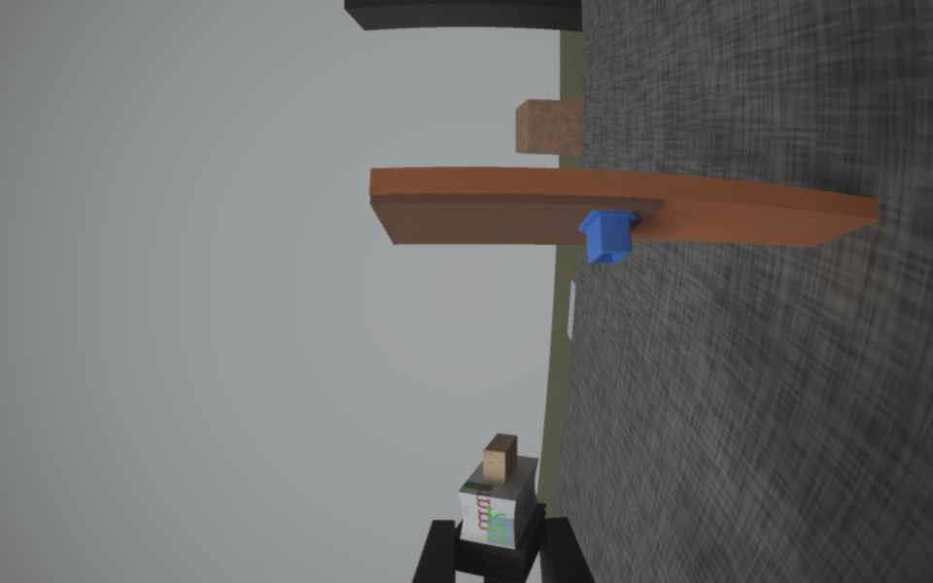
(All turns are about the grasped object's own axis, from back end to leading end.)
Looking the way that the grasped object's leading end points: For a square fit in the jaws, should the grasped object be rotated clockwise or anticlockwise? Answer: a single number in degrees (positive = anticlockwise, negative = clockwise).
-21
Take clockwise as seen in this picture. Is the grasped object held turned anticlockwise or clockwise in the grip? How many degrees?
clockwise, 21°
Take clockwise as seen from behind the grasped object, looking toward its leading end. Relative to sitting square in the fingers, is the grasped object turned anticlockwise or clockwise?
anticlockwise
